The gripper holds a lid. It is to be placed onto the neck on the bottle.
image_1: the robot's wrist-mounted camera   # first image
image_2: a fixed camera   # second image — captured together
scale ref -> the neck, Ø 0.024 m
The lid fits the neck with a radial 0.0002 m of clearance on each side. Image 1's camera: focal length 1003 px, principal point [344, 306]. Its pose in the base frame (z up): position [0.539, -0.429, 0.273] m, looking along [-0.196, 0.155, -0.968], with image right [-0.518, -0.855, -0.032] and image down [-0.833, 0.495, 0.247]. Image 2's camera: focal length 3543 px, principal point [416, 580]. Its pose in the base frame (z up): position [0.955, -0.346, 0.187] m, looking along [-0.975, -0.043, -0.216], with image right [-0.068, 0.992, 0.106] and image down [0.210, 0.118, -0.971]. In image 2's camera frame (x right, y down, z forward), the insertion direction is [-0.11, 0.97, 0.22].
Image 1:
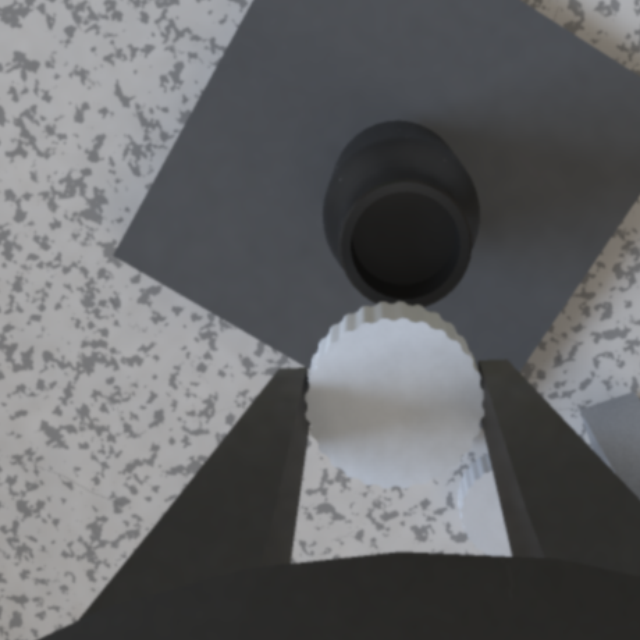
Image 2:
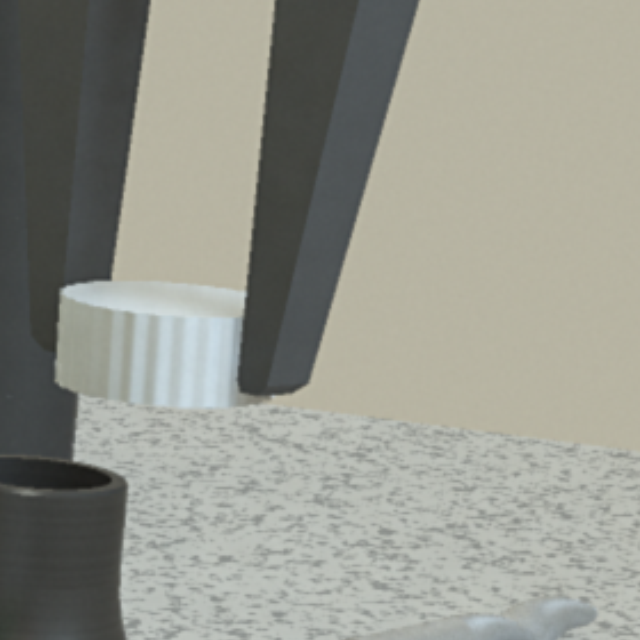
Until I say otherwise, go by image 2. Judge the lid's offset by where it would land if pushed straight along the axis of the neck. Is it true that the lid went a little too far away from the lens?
Yes
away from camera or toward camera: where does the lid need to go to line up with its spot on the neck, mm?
toward camera, 16.1 mm
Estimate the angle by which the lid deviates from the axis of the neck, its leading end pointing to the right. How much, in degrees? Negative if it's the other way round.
1
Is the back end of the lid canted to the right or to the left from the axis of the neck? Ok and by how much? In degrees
Left, 1°
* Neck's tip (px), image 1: [405, 246]
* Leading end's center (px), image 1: [392, 383]
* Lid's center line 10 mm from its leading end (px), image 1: [394, 401]
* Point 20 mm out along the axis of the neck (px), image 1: [408, 269]
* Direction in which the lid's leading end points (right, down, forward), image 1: [0.02, -0.23, 0.97]
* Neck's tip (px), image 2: [36, 473]
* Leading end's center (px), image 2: [165, 386]
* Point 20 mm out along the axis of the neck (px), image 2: [49, 321]
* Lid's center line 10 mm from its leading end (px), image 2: [170, 312]
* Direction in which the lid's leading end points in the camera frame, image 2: [-0.08, 0.97, 0.22]
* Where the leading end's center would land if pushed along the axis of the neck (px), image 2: [158, 460]
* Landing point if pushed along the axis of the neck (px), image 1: [391, 365]
